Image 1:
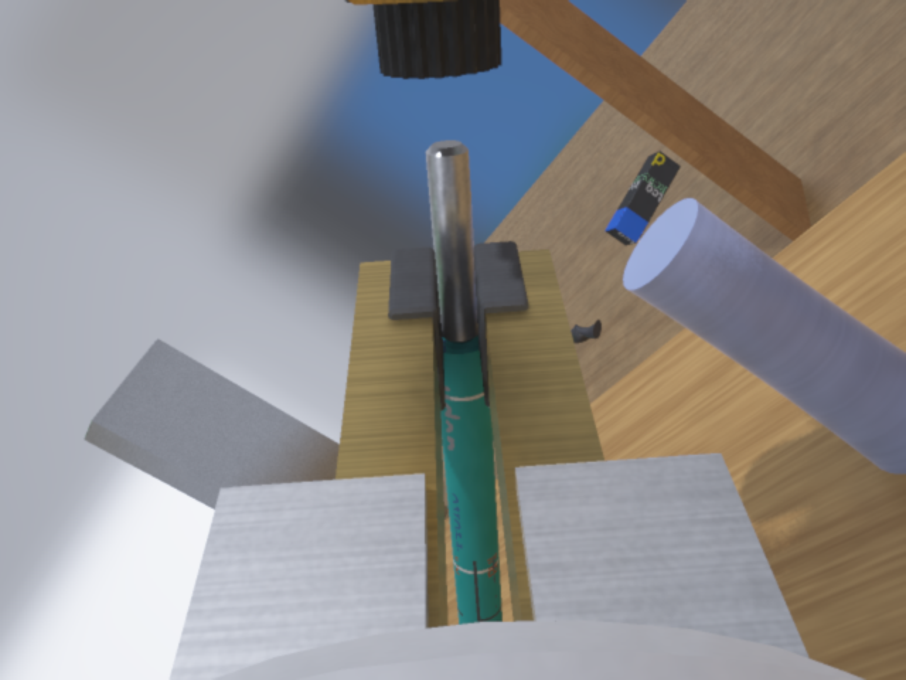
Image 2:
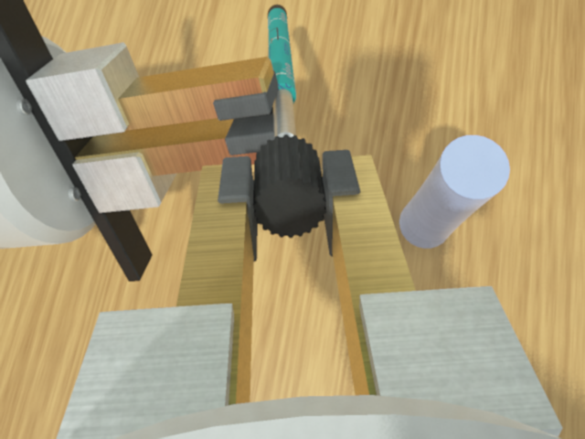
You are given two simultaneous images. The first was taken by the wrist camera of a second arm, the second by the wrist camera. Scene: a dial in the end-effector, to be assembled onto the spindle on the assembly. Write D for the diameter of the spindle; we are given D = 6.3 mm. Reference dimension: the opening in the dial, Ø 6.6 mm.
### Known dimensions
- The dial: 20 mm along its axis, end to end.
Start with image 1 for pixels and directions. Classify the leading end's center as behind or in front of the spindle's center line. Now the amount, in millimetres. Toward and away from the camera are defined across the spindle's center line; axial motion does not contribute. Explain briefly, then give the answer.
Image 1: leading end at x=441, y=68, spindle at x=446, y=144
Image 2: leading end at x=287, y=163, spindle at x=285, y=144
Let g be the gap along the axis, d the offset away from image 1's camera, and s the offset to the right in image 1
s ≈ 0.0 mm
In image 1 it looks 10.3 mm out along the axis: 0.97 g + 0.24 d = 10.3
In image 2 it looks 0.0 mm across the axis (right is positive): 0.99 d + 0.15 s = 0.0
Solving: g = 10.6 mm, d = 0.0 mm
Final answer: 0.0 mm
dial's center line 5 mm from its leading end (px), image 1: x=438, y=29
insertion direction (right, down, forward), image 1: [0.07, 0.88, 0.47]
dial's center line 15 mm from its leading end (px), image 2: x=289, y=196
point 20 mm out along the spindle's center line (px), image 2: x=288, y=183
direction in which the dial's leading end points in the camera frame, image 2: [-0.04, -0.60, 0.80]
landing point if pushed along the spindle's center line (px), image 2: x=285, y=144
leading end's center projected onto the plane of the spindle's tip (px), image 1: x=446, y=144
